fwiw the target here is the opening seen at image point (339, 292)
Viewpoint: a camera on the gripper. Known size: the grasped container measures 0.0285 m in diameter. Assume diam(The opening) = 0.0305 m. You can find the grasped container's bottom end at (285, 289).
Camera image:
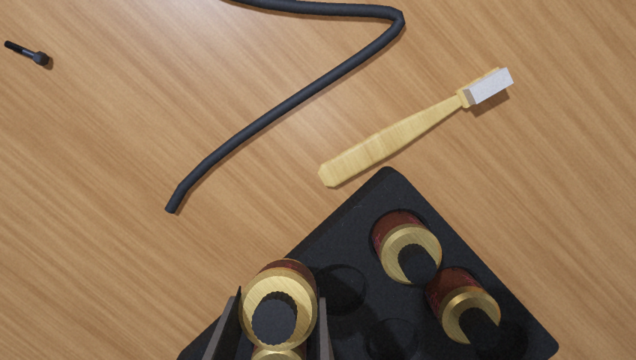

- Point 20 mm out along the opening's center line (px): (341, 313)

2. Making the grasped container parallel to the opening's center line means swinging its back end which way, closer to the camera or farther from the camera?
Farther

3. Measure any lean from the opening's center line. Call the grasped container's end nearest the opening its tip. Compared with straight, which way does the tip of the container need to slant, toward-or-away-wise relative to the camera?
Toward the camera
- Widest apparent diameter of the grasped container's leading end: 55 px
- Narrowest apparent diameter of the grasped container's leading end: 53 px

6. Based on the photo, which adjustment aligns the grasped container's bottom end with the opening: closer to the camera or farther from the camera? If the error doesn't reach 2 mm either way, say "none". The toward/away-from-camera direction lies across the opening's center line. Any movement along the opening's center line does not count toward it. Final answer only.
Farther

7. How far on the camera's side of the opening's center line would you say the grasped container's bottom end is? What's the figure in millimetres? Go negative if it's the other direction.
17.2
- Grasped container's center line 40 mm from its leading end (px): (276, 314)
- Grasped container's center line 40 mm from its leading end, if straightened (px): (275, 347)
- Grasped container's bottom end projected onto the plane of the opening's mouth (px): (289, 263)
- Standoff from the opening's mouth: 28.4 mm
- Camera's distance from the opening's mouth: 19.8 cm
